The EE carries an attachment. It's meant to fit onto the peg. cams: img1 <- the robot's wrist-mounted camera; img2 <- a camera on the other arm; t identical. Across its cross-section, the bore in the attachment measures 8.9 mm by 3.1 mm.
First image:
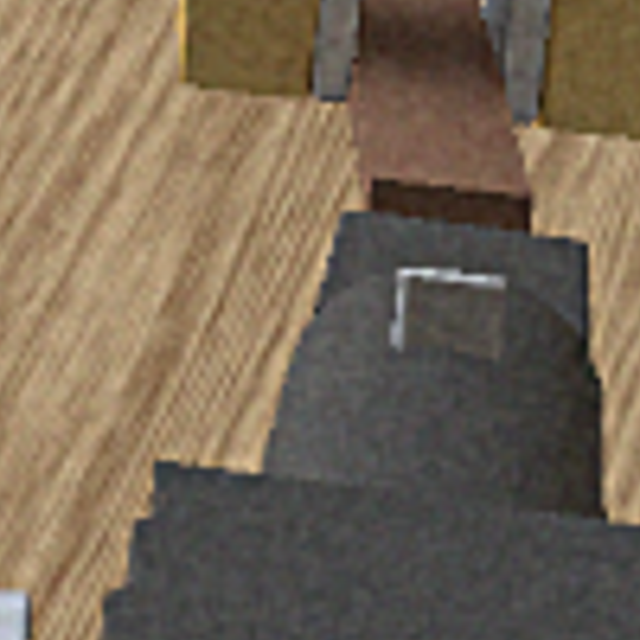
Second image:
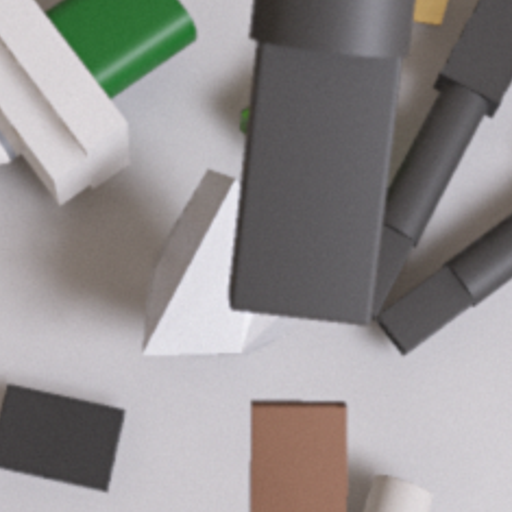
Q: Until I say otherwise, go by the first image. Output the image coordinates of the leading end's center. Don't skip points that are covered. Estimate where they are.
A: (458, 291)

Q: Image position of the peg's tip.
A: (449, 211)

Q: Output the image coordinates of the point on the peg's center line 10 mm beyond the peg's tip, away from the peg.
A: (462, 273)

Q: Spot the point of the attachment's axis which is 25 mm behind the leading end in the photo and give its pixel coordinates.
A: (443, 405)

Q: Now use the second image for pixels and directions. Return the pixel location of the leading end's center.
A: (297, 309)

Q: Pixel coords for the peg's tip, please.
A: (298, 403)

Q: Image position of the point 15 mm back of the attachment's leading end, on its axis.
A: (317, 142)

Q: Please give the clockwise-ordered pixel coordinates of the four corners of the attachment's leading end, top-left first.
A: (226, 293), (362, 308), (370, 327), (228, 311)

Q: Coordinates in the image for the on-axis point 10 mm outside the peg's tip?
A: (299, 288)

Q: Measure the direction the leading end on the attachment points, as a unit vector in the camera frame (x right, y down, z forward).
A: [-0.11, 0.99, 0.08]

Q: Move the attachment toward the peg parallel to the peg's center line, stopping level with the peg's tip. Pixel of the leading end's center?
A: (296, 399)

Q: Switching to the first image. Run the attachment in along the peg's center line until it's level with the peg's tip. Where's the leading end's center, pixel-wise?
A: (448, 242)

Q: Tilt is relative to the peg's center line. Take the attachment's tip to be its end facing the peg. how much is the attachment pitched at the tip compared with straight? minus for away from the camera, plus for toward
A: -7°

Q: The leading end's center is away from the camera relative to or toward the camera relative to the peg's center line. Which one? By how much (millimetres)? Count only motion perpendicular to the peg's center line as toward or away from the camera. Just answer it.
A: 2 mm away

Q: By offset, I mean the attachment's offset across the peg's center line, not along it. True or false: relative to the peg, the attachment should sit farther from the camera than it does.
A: False

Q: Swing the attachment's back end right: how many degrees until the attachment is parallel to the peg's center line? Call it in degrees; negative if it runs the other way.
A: 4

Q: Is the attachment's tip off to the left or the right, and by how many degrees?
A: The right, 4°

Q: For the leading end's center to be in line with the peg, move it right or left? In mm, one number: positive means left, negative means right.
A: 0

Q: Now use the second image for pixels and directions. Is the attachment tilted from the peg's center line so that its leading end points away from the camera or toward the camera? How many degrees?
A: 6° away

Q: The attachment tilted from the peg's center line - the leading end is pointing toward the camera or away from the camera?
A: Away
